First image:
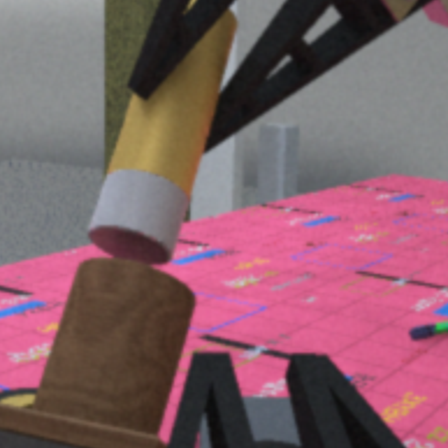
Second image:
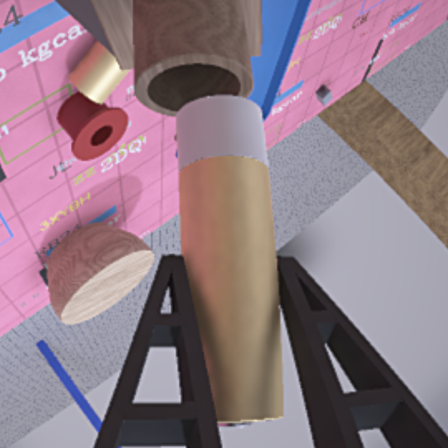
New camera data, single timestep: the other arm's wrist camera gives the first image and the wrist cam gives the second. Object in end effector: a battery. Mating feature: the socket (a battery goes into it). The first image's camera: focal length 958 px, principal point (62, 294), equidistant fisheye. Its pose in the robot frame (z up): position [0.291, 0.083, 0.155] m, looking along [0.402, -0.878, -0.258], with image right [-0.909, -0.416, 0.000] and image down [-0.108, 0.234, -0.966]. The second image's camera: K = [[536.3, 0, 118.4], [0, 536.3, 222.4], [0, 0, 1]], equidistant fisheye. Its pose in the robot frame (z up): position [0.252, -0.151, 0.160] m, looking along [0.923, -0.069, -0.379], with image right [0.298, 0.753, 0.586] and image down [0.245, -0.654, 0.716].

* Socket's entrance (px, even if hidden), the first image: (137, 284)
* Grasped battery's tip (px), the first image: (129, 247)
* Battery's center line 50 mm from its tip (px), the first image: (182, 75)
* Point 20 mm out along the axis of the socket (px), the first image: (159, 210)
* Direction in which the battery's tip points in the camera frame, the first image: [-0.30, 0.91, -0.30]
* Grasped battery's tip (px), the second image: (218, 116)
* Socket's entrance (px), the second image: (194, 90)
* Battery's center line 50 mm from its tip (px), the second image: (231, 326)
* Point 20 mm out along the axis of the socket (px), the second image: (199, 164)
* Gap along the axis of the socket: 6.9 mm
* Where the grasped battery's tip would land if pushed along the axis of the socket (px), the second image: (216, 92)
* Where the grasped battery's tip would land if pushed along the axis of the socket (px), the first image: (121, 273)
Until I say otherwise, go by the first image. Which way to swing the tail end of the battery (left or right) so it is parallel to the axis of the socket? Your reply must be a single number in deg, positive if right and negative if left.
0.0
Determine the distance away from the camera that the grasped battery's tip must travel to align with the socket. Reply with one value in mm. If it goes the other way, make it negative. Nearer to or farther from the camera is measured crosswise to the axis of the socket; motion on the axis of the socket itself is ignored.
3.9
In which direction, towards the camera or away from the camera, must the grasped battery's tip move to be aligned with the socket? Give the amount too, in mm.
Away, 3.9 mm
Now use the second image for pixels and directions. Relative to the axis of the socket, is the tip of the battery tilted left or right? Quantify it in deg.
0.0°
